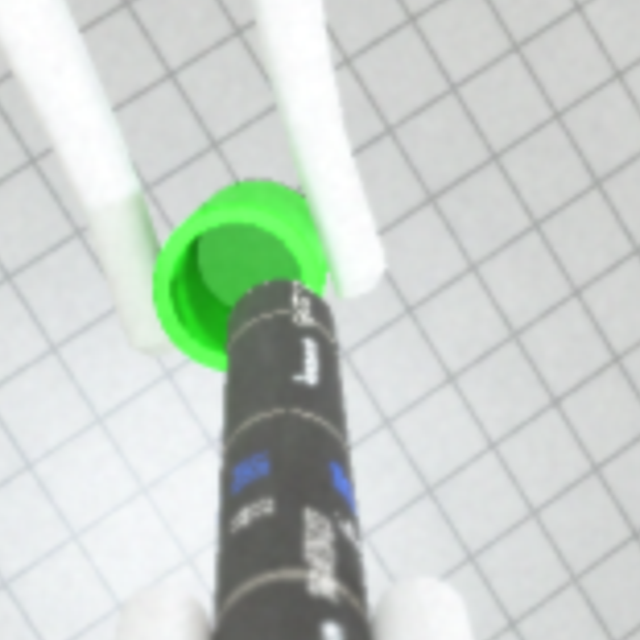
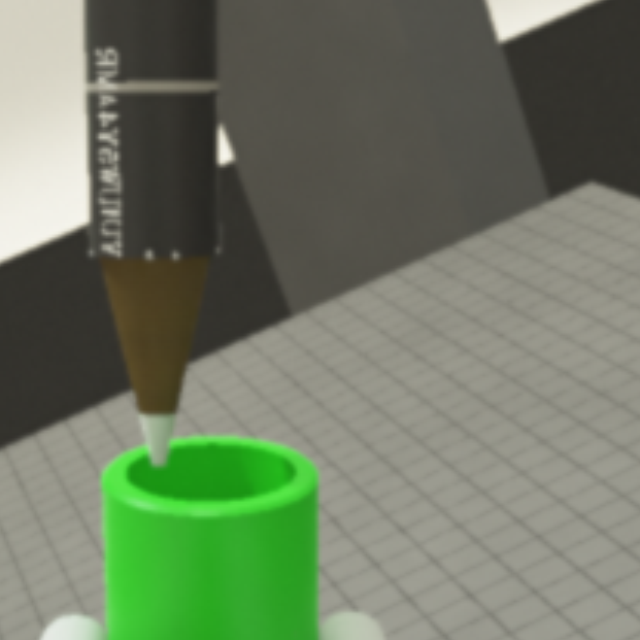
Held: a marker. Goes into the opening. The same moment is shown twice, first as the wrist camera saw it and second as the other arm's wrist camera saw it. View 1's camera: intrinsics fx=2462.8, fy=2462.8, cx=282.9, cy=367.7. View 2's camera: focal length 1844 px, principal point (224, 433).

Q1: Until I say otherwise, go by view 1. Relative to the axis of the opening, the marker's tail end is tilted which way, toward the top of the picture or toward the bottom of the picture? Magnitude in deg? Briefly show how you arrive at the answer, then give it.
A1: Leading end at (279, 289)
50 mm back along its center line: (284, 421)
If it were straight, that would be at (259, 344)
The difference has a component of 77.7 px toward the bottom of the picture
At about 11.0 px/mm, that's 77.7 / 11.0 = 7.1 mm
Its tail end leans asin(7.1 / 50) = 8° that way, so its leading end points toward the top of the picture
Answer: down, 8 degrees
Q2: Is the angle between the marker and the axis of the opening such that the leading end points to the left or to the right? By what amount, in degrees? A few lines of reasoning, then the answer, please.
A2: Leading end at (279, 289)
50 mm back along its center line: (284, 421)
If it were straight, that would be at (259, 344)
The difference has a component of 24.9 px to the right
At about 11.09 px/mm, that's 24.9 / 11.09 = 2.2 mm
Its tail end leans asin(2.2 / 50) = 3° that way, so its leading end points to the left
Answer: left, 3 degrees
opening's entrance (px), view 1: (237, 289)
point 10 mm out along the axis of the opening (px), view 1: (232, 298)
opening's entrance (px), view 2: (210, 471)
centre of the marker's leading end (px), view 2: (159, 464)
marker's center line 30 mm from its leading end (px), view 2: (152, 116)
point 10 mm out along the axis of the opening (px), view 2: (209, 361)
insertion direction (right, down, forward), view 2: [0.01, 0.94, 0.33]
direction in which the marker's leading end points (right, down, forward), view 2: [0.01, 0.98, 0.18]
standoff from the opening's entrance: 0.2 mm
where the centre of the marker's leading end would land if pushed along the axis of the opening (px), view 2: (159, 466)
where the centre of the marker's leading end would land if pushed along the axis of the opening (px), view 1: (279, 288)
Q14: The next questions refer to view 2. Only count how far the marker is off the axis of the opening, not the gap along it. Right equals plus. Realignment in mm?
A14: 4.5 mm
